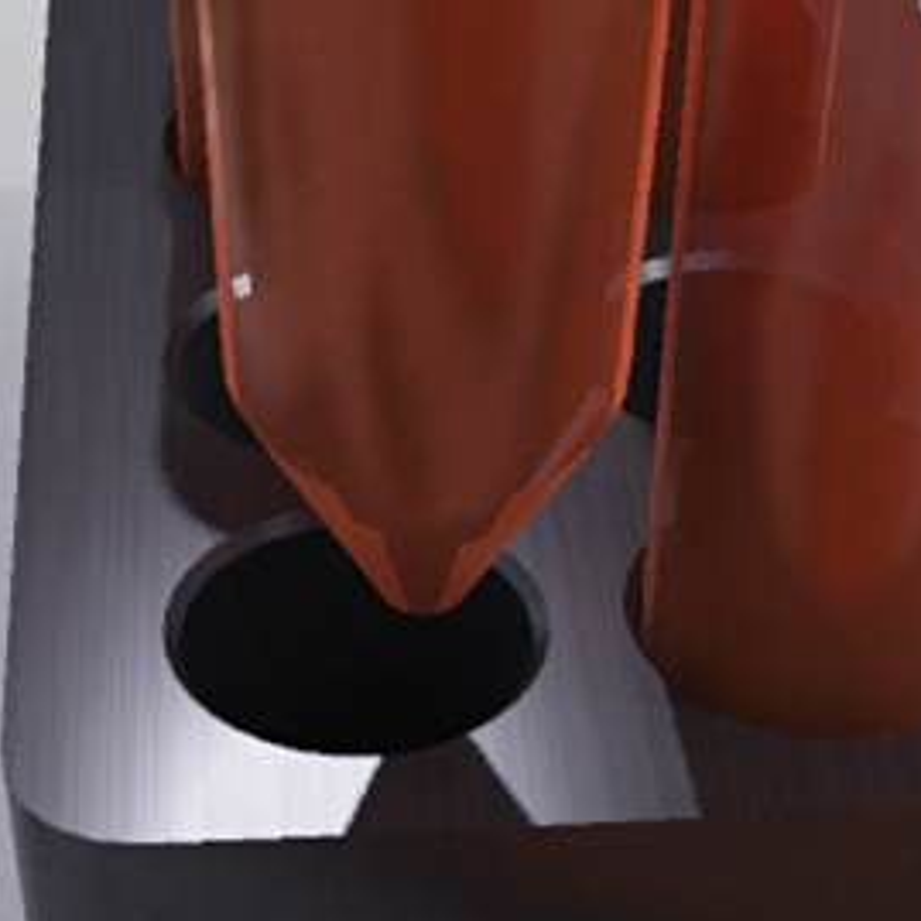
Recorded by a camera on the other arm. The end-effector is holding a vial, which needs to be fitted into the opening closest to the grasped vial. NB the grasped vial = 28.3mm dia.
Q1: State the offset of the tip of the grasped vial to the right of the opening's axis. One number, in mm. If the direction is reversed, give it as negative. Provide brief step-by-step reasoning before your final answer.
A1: Lower end at [423, 578], opening at [357, 624]
Gap along the axis ≈ 9.8 mm
Pushed straight in, it lands at [422, 672]
Its miss has a component of 64.9 px to the right
Scale that way ≈ 12.38 px/mm
Offset = 64.9 / 12.38 = 5.2 mm
Final answer: 5.2

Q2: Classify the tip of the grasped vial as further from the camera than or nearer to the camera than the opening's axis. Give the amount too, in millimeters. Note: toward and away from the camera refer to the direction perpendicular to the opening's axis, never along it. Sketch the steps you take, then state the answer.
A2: Lower end at [423, 578], opening at [357, 624]
Gap along the axis ≈ 9.8 mm
Pushed straight in, it lands at [422, 672]
Its miss has a component of 47.7 px nearer to the camera
Scale that way ≈ 8.16 px/mm
Offset = 47.7 / 8.16 = 5.8 mm
Final answer: Nearer, 5.8 mm

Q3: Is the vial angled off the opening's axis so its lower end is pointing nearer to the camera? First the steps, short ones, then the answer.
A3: If it were straight, the vial would be seen about 50° from end-on
It's seen about 39° from end-on
Its top leans 50 - 39 = 11° nearer to the camera, so its lower end points further from the camera
Final answer: No

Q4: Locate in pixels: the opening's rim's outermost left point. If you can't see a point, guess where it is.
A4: [178, 624]

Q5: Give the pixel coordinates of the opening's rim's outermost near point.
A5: [356, 747]

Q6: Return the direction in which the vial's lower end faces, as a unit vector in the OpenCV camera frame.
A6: [-0.05, 0.55, 0.83]
